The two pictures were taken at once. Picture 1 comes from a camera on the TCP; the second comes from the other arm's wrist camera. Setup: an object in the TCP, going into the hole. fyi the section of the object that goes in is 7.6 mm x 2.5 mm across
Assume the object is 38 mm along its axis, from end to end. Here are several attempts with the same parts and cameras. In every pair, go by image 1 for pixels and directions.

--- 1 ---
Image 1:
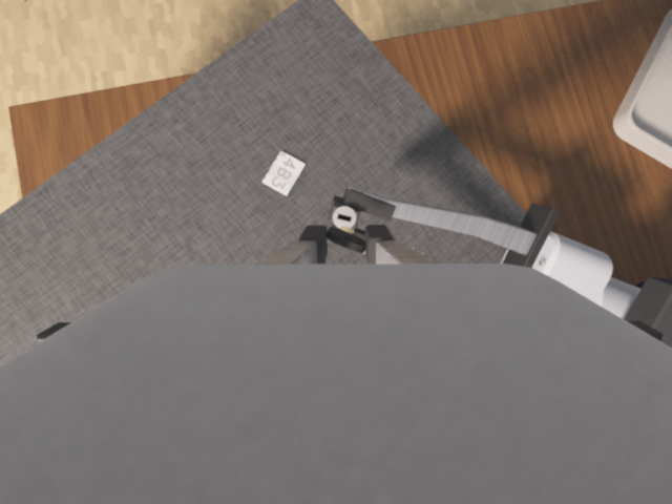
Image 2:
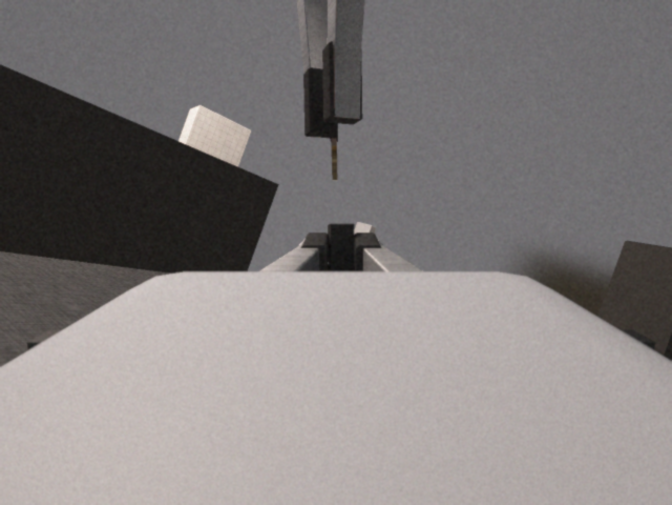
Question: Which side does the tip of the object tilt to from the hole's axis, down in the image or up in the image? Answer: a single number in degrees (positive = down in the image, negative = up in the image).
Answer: 0.1
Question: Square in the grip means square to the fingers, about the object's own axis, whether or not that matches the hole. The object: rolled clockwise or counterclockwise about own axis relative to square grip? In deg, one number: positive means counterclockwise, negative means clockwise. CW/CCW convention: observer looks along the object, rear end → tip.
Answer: -23.1
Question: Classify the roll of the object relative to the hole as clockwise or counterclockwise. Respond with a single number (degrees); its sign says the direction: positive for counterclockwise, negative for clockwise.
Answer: -8.4

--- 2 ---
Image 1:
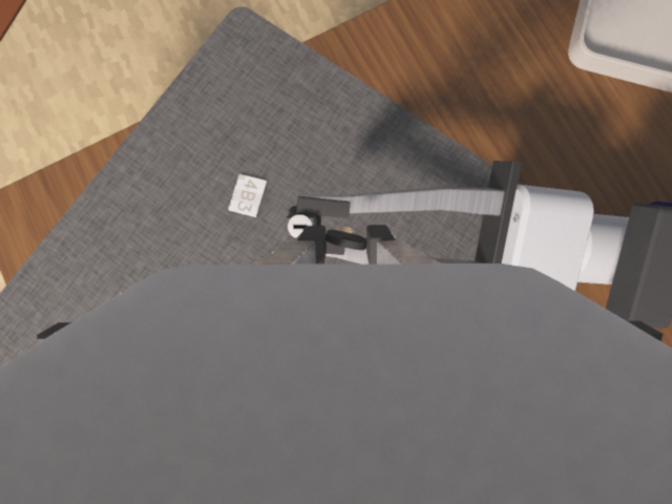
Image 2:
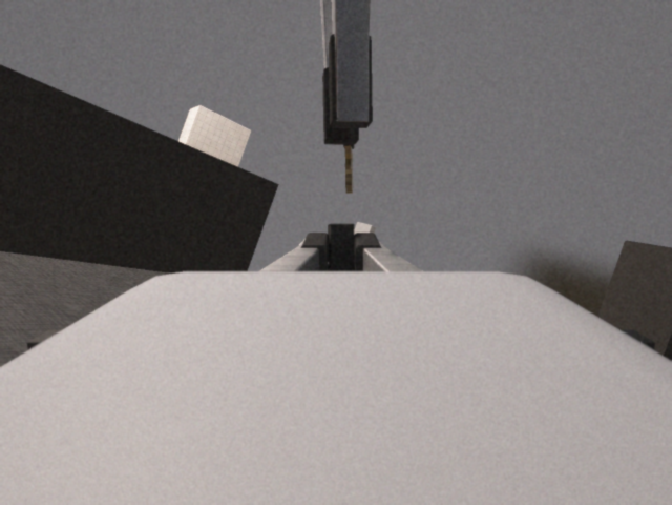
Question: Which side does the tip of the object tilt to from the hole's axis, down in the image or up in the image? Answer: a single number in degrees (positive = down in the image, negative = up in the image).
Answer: 0.0
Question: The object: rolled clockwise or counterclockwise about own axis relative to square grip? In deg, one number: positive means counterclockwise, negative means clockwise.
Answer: -13.6
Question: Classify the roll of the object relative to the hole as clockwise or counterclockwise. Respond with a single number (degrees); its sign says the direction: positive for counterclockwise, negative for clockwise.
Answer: -13.6
